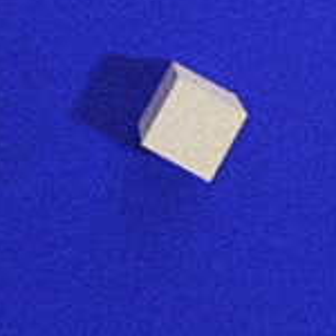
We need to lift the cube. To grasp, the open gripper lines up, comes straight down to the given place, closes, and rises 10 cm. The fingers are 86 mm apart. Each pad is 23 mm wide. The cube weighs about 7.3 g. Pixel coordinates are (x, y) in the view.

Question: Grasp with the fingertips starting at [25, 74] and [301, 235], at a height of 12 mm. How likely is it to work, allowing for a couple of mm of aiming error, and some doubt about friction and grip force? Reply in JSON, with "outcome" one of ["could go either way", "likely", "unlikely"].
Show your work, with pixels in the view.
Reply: Way in: clear.
The fingers overlap it by 8 mm from their tips.
Width at the pads: 19 mm
Once gripped, the pads press on it head-on.
Weight: about 7.3 g
Center of mass: [190, 119], 7 mm horizontally from the middle of where it's gripped
The pads can hold that.
Answer: {"outcome": "likely"}
